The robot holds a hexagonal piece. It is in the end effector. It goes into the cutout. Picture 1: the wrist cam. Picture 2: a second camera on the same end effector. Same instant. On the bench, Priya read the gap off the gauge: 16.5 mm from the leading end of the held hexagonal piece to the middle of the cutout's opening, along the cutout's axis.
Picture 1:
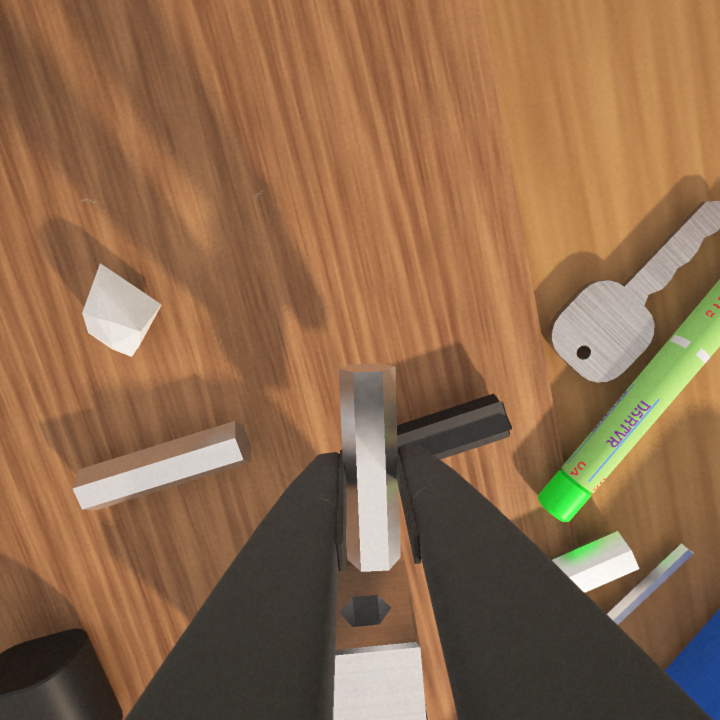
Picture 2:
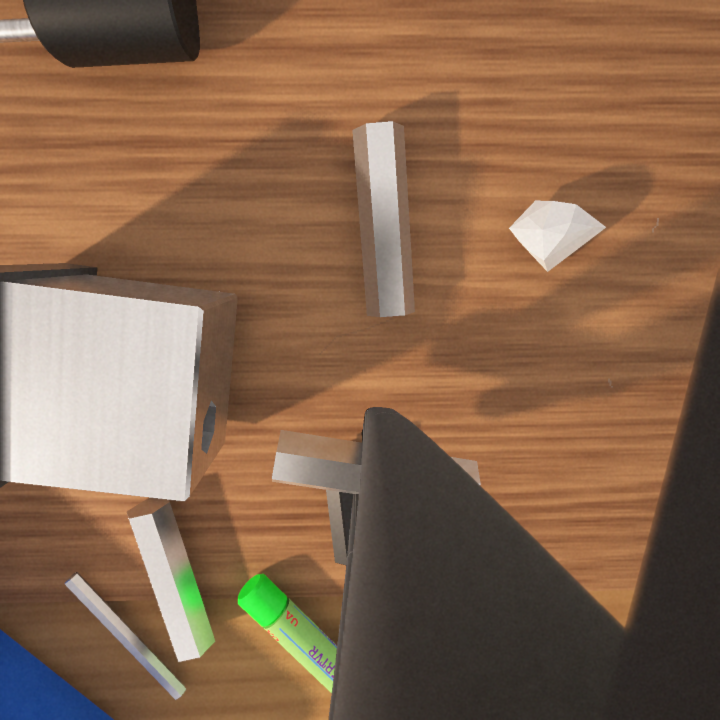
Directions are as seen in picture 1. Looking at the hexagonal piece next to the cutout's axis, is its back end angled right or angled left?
right
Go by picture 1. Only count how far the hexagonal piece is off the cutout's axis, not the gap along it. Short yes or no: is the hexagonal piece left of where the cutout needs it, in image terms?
No
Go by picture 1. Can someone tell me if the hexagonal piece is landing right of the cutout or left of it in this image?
It's landing right of it.
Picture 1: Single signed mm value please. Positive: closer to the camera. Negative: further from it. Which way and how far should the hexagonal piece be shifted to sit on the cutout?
-3.9
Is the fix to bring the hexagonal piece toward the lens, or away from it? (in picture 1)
Away from the lens, 3.9 mm.
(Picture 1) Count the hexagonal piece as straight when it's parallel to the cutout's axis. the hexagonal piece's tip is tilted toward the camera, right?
yes
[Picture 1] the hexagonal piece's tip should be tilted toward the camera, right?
no
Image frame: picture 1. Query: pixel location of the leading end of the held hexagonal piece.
[374, 558]
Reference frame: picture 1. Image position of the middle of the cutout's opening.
[365, 610]
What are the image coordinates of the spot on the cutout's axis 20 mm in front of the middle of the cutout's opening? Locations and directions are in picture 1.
[357, 537]
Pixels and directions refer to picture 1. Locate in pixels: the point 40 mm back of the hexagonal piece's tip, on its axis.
[367, 393]
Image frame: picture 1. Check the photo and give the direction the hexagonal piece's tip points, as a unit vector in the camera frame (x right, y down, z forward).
[0.04, 0.99, 0.16]
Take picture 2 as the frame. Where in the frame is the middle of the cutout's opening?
[209, 427]
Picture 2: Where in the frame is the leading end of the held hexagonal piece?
[276, 455]
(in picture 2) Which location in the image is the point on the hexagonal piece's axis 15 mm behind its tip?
[341, 466]
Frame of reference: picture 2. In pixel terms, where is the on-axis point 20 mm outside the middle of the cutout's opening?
[295, 437]
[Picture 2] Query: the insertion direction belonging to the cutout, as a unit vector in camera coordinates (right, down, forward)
[-0.99, -0.12, -0.04]
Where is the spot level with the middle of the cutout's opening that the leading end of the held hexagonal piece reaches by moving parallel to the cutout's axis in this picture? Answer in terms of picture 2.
[203, 447]
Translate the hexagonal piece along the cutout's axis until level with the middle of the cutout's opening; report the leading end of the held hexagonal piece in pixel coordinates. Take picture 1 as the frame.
[380, 619]
